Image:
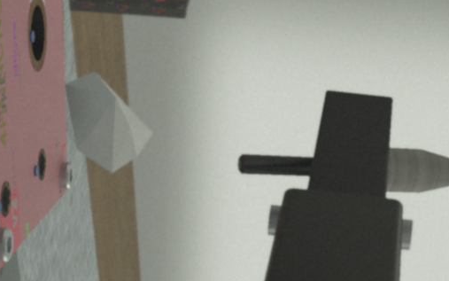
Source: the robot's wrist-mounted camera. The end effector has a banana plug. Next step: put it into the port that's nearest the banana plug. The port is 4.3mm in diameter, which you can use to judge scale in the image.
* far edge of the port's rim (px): (44, 164)
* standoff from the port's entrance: 37.2 mm

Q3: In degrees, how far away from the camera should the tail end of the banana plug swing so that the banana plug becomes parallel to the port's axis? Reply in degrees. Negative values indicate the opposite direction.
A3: -15

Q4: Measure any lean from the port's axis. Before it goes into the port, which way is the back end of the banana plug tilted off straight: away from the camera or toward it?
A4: The back end is tilted 15° away from the camera.
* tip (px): (239, 163)

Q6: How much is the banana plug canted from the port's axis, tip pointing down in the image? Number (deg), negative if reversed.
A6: 1
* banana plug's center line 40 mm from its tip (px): (427, 171)
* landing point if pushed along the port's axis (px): (44, 151)
